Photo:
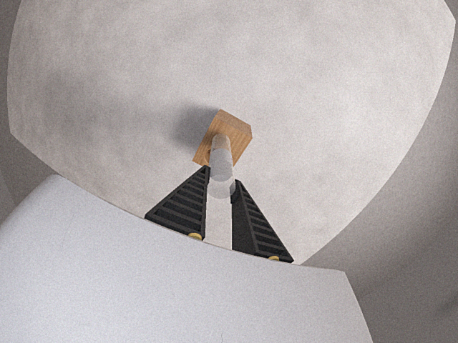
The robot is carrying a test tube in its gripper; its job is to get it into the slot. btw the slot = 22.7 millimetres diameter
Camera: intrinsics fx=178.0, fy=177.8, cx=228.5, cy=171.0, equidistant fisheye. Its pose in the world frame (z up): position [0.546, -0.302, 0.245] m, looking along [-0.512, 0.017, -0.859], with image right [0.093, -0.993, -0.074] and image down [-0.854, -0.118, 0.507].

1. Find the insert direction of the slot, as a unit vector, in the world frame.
[0.00, 0.00, -1.00]
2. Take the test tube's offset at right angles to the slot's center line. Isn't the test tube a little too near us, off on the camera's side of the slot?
Yes
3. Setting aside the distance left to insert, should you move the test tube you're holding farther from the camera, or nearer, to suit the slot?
Farther
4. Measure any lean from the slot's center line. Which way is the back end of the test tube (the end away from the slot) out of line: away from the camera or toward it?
Toward it
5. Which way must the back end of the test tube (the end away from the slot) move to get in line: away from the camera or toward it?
Away from the camera
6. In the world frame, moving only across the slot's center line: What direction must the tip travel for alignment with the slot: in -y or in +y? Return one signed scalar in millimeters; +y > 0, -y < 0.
7.2
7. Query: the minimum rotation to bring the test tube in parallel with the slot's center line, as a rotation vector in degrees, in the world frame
[-6, -2, 0]
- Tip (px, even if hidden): (220, 141)
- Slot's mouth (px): (214, 157)
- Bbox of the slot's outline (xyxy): [204, 149, 223, 165]
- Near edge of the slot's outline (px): (216, 149)
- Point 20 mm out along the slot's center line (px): (211, 165)
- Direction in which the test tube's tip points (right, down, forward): [-0.04, -0.49, 0.87]
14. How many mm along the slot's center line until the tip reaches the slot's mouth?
Can't tell exactly at this size: roughly 1 to 24 mm. A closer look would settle it.
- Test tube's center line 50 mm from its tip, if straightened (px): (214, 162)
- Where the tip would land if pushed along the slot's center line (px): (221, 140)
